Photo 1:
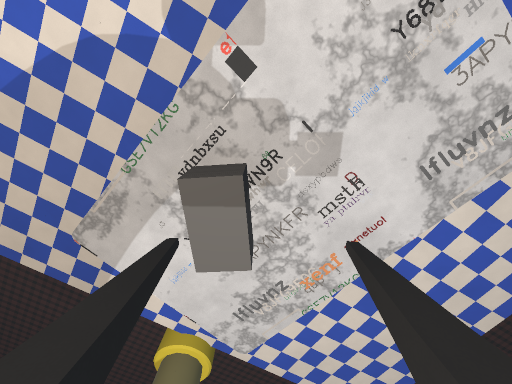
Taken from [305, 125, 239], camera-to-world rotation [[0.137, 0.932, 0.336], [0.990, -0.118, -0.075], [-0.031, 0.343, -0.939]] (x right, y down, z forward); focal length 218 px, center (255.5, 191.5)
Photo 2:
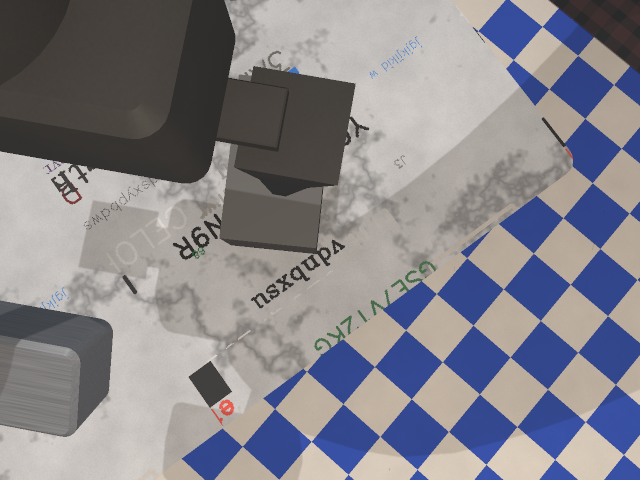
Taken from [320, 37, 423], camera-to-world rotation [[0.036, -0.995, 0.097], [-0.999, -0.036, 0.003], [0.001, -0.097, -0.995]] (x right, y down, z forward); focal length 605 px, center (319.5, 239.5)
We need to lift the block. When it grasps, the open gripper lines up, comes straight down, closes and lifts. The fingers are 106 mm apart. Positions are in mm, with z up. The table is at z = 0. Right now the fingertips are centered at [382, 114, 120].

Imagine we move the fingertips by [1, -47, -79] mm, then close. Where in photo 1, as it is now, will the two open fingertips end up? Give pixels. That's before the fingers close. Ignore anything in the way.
[162, 203] and [268, 204]

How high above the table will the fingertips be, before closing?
42 mm

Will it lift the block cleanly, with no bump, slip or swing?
Yes

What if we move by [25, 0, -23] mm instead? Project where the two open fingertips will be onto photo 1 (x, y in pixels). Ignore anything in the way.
[197, 252] and [335, 255]

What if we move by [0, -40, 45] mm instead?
[61, 303] and [291, 309]

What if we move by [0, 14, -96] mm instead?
[224, 189] and [326, 190]

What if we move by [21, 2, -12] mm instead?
[194, 255] and [341, 258]
